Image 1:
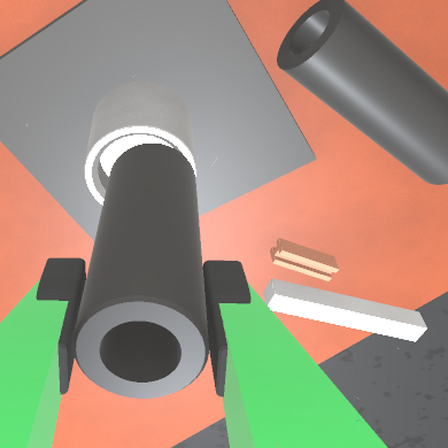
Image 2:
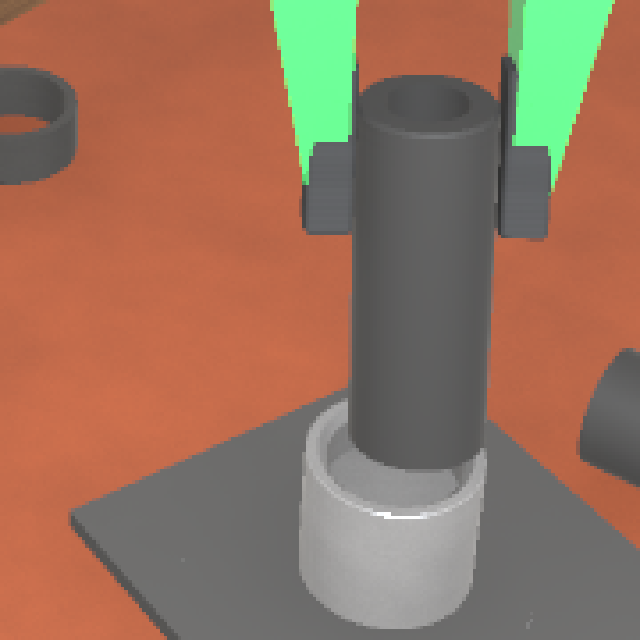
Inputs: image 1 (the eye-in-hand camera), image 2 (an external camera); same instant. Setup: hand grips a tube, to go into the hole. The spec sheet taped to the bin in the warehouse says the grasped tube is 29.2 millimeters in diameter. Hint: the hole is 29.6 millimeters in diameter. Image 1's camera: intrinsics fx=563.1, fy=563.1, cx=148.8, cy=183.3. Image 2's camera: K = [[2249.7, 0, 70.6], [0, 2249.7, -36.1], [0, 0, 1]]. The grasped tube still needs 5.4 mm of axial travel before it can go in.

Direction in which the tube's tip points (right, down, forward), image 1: [0.04, -0.46, 0.89]
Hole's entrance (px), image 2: (395, 452)
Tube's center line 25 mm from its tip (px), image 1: (149, 221)
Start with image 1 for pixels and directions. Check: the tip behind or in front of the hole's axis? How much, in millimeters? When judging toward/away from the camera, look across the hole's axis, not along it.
1 mm in front
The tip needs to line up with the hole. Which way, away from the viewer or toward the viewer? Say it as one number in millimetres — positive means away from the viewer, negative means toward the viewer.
+1
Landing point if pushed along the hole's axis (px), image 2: (414, 450)
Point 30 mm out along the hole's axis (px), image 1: (138, 231)
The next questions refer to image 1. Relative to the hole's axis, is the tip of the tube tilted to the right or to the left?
Right
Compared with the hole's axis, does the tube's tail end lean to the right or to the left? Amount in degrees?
2° left
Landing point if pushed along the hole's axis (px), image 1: (152, 173)
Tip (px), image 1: (152, 182)
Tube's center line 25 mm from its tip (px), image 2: (419, 331)
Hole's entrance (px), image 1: (140, 174)
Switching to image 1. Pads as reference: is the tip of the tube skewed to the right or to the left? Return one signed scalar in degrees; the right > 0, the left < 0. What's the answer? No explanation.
+2
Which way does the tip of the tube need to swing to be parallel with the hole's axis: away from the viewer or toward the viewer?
Toward
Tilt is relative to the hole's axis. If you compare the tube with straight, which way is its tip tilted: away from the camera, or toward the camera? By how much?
Away from the camera, 8 degrees
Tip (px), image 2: (416, 431)
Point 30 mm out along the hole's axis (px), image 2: (406, 344)
